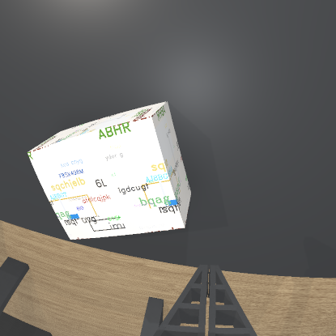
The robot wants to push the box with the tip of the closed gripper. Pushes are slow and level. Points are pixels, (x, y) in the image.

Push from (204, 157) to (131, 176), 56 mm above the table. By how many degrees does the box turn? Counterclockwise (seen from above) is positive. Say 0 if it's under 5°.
0
